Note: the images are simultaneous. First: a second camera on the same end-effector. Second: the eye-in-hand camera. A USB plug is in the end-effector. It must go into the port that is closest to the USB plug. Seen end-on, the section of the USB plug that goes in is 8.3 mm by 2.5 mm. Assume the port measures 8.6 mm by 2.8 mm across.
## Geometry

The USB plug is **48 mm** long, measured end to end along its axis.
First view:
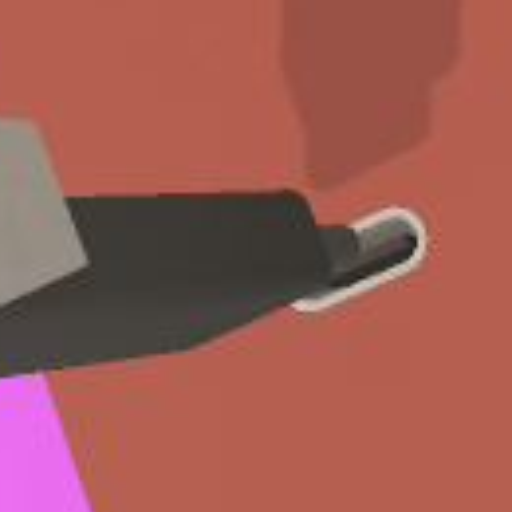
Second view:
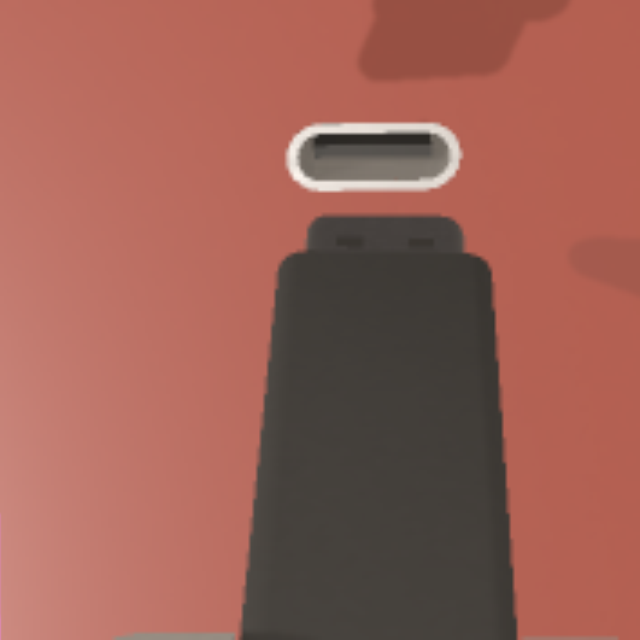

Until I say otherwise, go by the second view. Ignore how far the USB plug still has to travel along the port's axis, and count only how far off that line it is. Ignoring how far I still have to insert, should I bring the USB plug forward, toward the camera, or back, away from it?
I should bring it forward.

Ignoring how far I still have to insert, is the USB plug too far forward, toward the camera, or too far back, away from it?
It's too far back.

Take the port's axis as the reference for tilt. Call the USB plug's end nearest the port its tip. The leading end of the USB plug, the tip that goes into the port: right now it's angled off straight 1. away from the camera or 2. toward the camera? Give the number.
2

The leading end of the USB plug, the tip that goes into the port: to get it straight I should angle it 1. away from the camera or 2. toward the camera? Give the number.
1

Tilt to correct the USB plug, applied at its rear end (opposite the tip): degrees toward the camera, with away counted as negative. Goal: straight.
2.4°

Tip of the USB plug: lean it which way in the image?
Left
